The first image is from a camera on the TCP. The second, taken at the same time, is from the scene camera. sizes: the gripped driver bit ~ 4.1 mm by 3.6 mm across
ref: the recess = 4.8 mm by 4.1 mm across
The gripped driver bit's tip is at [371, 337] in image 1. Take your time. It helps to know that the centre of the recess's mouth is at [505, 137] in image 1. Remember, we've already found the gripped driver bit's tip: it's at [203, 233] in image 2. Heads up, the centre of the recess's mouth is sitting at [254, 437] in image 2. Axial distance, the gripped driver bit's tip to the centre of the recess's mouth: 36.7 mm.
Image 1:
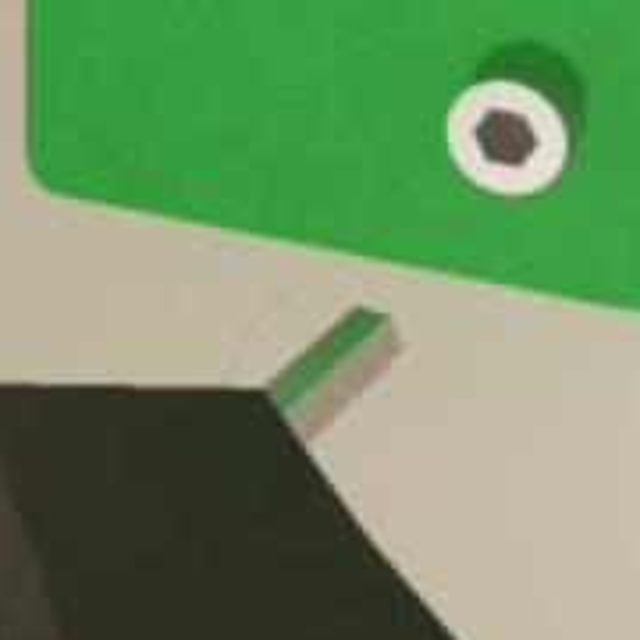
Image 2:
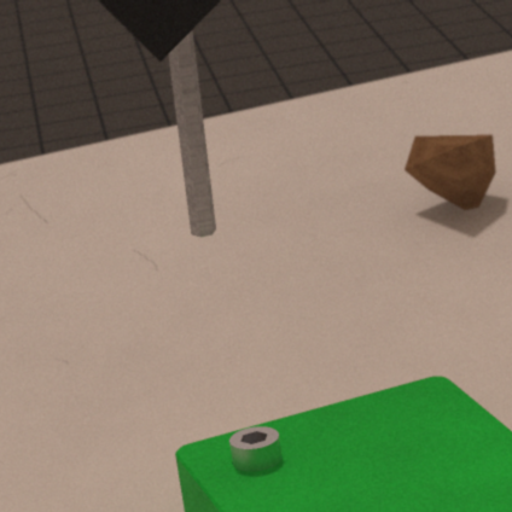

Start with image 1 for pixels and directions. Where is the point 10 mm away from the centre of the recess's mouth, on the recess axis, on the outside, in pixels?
[460, 182]
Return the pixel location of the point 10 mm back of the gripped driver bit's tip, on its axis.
[305, 397]
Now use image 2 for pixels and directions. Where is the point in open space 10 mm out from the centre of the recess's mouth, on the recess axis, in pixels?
[246, 382]
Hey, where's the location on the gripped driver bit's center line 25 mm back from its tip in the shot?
[185, 79]
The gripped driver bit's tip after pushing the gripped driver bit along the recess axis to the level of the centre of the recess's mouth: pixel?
[235, 443]
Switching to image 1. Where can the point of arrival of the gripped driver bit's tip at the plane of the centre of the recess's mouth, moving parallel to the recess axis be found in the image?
[553, 144]
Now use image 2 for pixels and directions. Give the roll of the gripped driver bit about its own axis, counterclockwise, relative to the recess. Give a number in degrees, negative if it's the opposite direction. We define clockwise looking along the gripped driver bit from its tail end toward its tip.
-4
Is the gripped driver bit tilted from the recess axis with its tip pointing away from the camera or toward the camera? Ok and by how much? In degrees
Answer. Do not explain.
Away, 2 deg
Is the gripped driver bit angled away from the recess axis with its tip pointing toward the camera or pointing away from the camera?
Away
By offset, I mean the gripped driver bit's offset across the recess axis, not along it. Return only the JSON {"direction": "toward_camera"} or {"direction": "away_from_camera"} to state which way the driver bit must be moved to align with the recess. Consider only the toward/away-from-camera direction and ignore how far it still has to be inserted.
{"direction": "away_from_camera"}
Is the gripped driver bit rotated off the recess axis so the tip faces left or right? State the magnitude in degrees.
Left, 1 deg
